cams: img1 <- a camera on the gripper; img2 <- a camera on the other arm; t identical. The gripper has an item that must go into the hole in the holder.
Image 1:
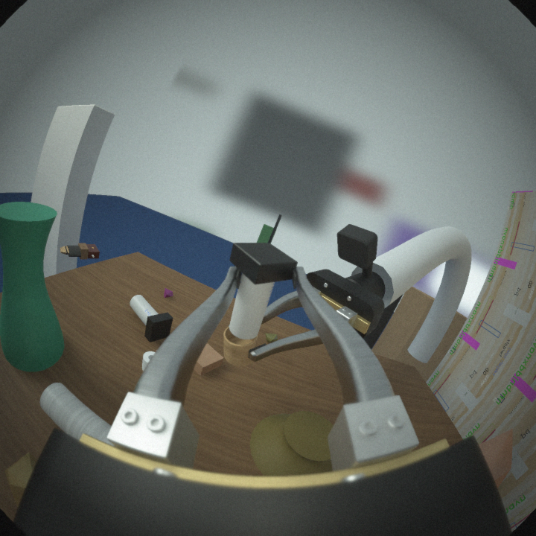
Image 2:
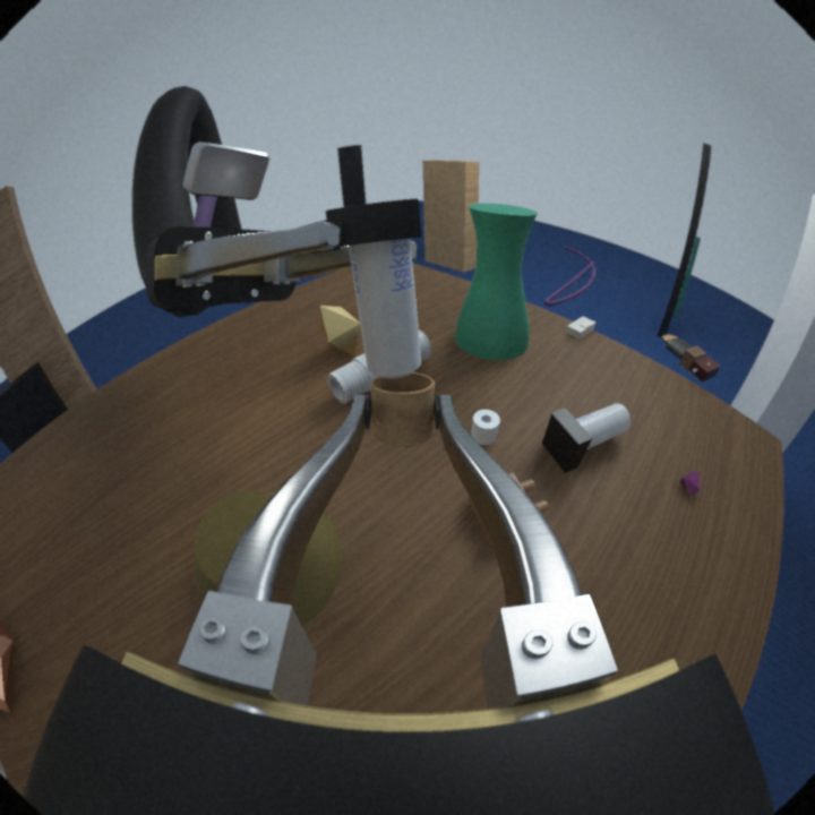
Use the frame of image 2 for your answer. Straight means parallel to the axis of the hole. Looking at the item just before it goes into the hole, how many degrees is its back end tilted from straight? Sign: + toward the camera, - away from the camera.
+7°
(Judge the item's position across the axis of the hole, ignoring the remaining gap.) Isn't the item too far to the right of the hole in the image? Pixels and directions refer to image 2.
No
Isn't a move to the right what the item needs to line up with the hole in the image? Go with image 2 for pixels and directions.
Yes
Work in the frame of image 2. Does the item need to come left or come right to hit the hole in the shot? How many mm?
Right, 3.2 mm
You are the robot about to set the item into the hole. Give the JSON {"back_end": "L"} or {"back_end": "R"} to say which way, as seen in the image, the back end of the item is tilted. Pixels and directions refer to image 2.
{"back_end": "L"}
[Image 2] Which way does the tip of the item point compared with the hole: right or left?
Right
